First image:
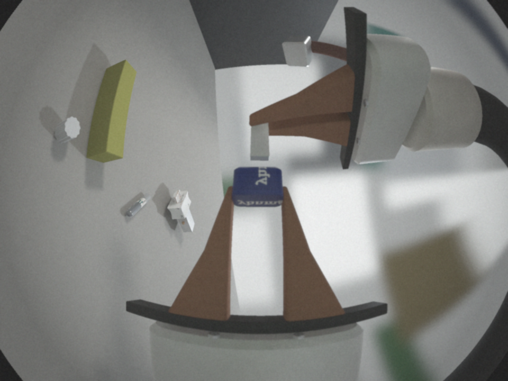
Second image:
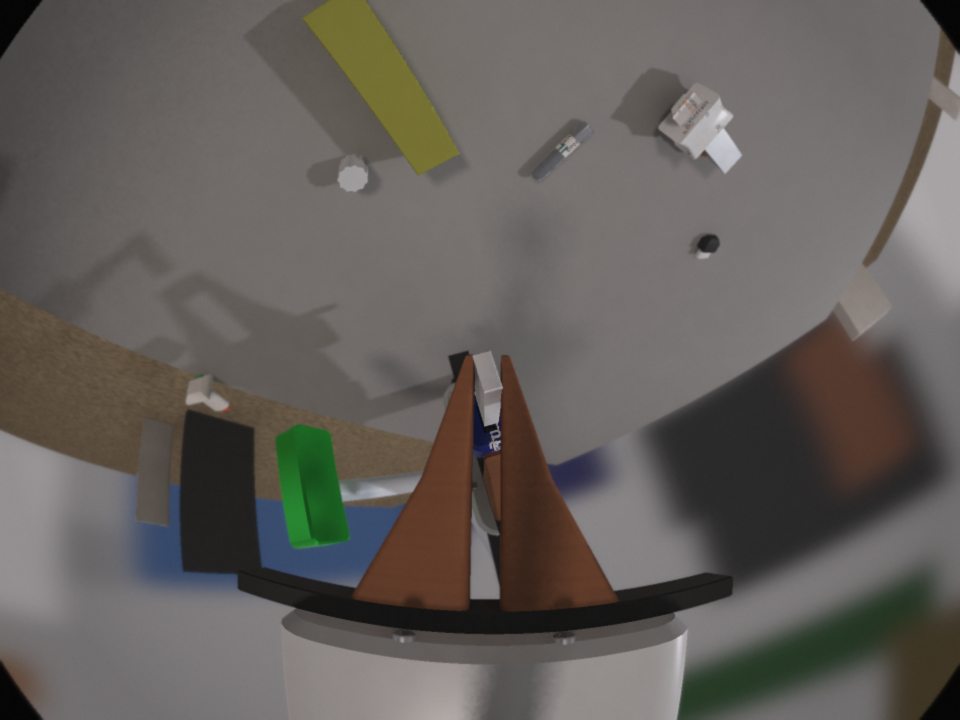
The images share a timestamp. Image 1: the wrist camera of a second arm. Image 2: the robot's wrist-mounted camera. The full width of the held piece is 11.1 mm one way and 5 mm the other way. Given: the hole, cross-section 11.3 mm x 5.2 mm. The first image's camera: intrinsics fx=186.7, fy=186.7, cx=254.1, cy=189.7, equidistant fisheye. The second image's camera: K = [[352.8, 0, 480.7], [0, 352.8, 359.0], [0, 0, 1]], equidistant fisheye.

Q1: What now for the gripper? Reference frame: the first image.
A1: It's lined up and straight, so guide it straight in.

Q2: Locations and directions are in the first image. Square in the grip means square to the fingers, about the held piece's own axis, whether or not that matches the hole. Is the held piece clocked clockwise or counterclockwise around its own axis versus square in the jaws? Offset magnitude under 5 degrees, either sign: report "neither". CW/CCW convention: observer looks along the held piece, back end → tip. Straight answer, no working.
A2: counterclockwise

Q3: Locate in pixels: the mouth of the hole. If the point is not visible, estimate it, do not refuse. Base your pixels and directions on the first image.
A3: (259, 173)

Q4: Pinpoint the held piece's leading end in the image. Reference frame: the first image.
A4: (259, 158)

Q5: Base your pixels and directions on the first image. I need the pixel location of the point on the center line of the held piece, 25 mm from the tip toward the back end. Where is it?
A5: (259, 127)

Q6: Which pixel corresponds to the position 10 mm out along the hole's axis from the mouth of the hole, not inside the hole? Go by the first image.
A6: (259, 158)

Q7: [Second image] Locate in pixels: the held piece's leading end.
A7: (487, 410)

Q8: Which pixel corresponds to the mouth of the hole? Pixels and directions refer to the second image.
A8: (486, 417)

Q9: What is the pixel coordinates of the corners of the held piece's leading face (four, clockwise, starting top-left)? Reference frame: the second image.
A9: (475, 397), (489, 393), (498, 422), (484, 426)

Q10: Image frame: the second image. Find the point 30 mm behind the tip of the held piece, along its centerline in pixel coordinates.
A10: (487, 377)

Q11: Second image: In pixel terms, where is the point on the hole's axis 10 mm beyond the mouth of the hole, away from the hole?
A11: (486, 409)

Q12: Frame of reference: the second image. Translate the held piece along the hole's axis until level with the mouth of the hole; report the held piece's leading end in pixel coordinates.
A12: (486, 417)

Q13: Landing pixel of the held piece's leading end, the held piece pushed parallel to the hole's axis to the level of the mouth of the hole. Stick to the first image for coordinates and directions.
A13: (259, 173)
